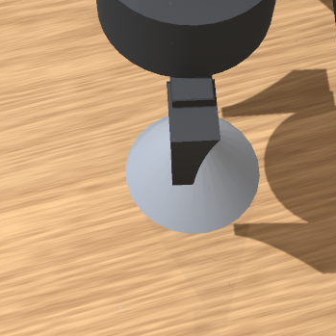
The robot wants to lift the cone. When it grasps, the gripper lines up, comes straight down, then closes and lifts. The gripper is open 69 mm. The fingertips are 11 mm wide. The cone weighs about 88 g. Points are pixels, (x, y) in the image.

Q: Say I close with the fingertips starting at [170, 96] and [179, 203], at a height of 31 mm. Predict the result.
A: It slips out of the fingers as they lift.
